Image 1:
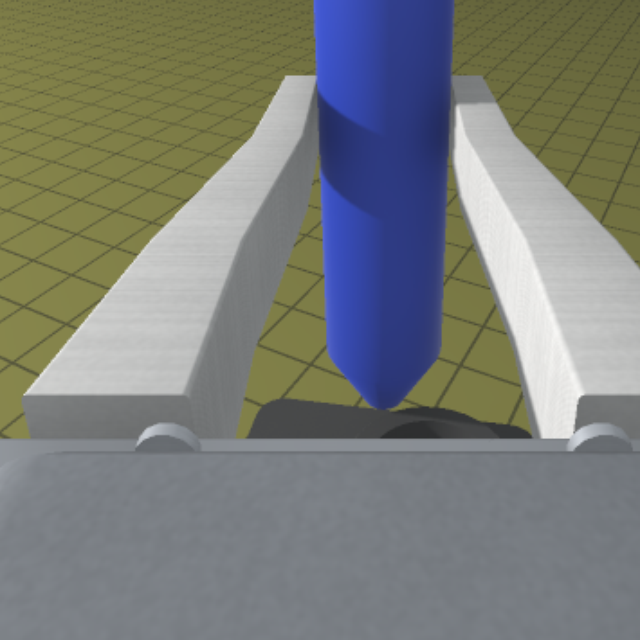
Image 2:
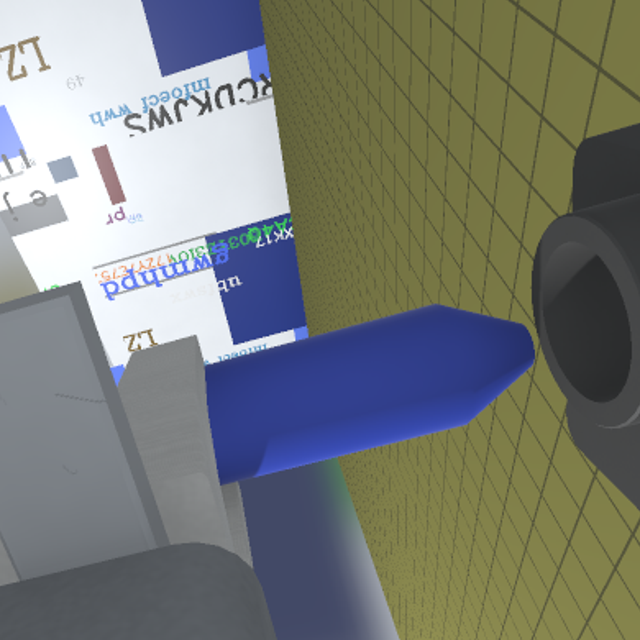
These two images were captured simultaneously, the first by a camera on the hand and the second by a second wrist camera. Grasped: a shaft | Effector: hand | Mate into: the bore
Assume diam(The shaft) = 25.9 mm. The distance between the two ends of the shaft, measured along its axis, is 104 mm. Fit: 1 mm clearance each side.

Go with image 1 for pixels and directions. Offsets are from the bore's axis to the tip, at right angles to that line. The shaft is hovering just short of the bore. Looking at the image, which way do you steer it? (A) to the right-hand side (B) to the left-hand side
A

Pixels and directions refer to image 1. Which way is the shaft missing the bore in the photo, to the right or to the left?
It's missing it to the left.

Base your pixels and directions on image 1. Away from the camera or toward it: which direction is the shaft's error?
Away from the camera.

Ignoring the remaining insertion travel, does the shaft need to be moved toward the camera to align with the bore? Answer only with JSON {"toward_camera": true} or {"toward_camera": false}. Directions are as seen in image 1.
{"toward_camera": true}

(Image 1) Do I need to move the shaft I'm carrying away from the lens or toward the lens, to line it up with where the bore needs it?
I need to move it toward the lens.
